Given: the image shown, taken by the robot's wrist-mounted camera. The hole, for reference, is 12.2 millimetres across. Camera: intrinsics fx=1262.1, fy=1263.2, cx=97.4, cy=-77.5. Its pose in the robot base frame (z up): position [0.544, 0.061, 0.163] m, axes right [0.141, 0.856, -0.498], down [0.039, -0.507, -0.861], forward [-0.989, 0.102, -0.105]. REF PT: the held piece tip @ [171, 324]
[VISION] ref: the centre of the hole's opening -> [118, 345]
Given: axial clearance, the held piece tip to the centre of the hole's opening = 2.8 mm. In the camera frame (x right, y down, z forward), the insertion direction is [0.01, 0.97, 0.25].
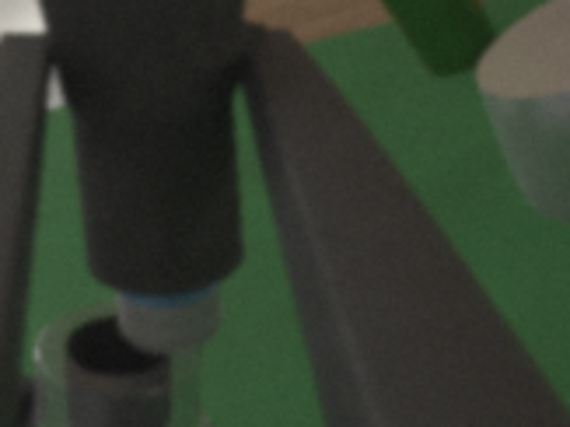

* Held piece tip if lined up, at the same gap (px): [118, 323]
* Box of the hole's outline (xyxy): [65, 315, 171, 377]
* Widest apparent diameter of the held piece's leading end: 97 px
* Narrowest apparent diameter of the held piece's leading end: 55 px
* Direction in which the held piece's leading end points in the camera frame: [0.09, 0.96, 0.26]
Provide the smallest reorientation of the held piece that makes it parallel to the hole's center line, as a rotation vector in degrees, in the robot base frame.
[-4, 1, 1]
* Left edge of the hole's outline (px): [65, 344]
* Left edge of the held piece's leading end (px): [122, 327]
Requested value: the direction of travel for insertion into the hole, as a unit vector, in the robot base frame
[-0.21, -0.45, -0.87]
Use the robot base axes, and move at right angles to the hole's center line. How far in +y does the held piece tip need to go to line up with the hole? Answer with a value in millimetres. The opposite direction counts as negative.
-5.1
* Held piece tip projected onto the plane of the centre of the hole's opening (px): [171, 345]
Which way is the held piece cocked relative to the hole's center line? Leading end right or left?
Right
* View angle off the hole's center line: 57°
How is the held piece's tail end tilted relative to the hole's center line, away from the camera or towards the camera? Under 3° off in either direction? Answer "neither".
neither
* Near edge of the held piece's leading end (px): [172, 352]
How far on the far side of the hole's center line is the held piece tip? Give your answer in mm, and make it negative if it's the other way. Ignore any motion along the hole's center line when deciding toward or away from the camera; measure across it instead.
-0.1
